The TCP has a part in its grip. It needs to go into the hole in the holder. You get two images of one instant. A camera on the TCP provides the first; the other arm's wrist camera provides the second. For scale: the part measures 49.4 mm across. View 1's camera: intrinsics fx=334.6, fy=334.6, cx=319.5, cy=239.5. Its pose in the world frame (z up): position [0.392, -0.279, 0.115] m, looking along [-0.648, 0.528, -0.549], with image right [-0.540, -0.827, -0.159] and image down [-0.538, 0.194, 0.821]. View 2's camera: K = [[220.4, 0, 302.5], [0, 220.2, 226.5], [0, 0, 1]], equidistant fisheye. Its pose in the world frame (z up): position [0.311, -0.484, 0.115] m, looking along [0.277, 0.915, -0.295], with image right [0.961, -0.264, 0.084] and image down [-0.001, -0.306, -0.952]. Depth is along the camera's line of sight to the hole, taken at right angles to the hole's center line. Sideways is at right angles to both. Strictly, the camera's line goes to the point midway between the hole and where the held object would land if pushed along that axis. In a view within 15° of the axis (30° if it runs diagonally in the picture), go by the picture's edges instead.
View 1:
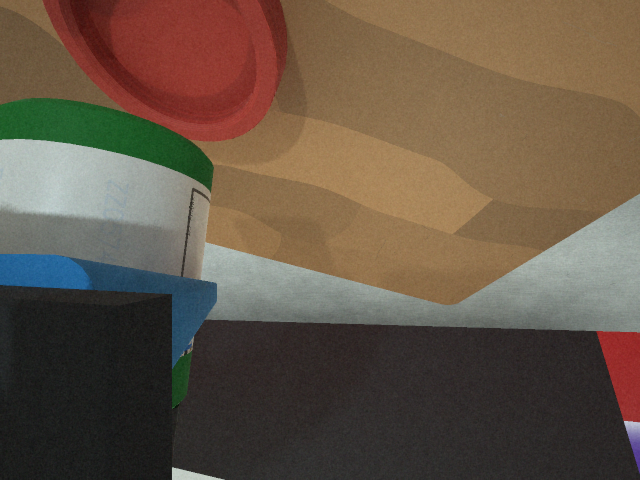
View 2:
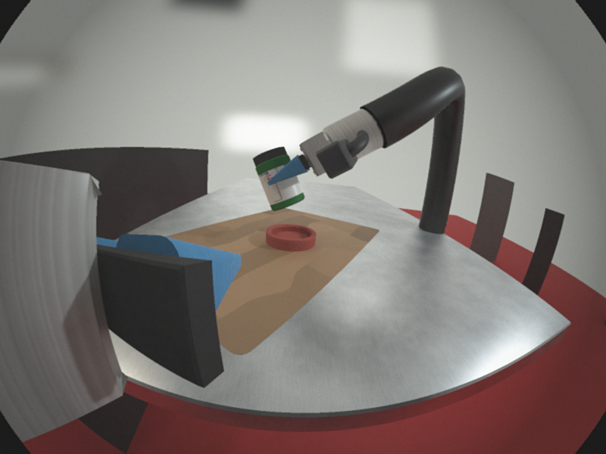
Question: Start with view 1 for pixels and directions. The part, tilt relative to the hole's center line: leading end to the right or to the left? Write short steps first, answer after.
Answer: Leading end at x=118, y=145
20 mm back along its center line: x=106, y=219
If it were straight, that would be at x=77, y=202
The difference has a component of 35.3 px to the right
At about 4.76 px/mm, that's 35.3 / 4.76 = 7.4 mm
Its tail end leans asin(7.4 / 20) = 22° that way, so its leading end points to the left
So: Left

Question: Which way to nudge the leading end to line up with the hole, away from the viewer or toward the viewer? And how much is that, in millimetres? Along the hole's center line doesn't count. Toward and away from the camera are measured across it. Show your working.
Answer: View 1: leading end at x=118, y=145, hole at x=165, y=50
View 2: leading end at x=288, y=204, hole at x=291, y=231
Let g be the gap along the axis, d the offset away from view 1's camera, and s the offset to the right in view 1
s ≈ 5.1 mm
In view 1 it looks 27.0 mm out along the axis: 0.65 g + 0.76 d - 0.02 s = 27.0
In view 2 it looks 36.5 mm out along the axis: 0.95 g + 0.29 d - 0.12 s = 36.5
Solving: g = 38.1 mm, d = 3.0 mm
So: Toward, 3.0 mm

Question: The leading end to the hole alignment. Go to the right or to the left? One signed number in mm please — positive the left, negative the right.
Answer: 5.1

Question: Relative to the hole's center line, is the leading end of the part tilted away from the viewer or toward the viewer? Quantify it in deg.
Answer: Toward, 14 deg
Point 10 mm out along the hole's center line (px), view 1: x=151, y=67
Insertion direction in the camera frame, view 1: [0.16, -0.82, 0.55]
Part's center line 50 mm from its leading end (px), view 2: x=275, y=171
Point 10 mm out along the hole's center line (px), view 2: x=291, y=224
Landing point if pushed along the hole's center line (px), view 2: x=287, y=230
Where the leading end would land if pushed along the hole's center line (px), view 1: x=175, y=69

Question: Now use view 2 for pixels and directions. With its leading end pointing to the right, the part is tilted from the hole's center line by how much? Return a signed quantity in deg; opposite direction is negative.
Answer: 25

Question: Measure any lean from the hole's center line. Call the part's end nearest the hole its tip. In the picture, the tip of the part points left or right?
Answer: right
